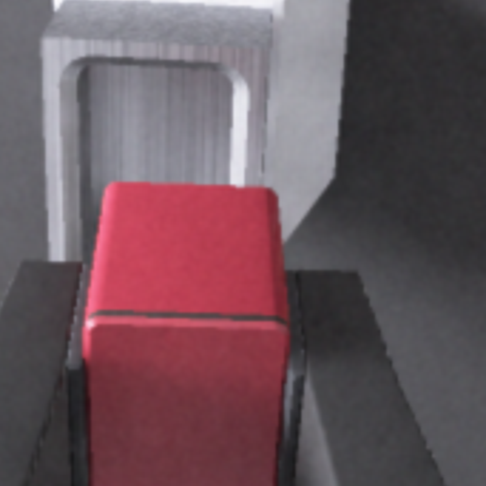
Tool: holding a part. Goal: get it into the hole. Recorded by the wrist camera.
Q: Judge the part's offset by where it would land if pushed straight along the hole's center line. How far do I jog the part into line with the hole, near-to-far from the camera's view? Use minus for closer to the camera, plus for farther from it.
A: +2.6 mm

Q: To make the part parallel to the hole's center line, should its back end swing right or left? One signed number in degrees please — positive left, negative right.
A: 5

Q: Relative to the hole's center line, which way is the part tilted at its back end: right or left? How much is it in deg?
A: Right, 5°

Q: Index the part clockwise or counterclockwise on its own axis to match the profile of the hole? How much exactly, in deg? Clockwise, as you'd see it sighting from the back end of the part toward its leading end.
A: 0°

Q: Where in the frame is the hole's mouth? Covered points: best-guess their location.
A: x=152, y=183

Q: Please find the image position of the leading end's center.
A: x=188, y=299

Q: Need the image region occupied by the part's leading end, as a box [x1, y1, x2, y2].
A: [109, 183, 274, 403]

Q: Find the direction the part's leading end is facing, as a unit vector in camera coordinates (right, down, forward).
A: [0.01, -0.56, 0.83]

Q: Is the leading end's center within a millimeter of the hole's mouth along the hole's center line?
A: No

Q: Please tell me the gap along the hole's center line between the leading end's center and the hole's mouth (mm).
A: 28.8 mm

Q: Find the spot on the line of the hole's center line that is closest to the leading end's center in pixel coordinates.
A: x=120, y=303

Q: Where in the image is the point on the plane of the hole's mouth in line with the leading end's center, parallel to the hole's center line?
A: x=210, y=178
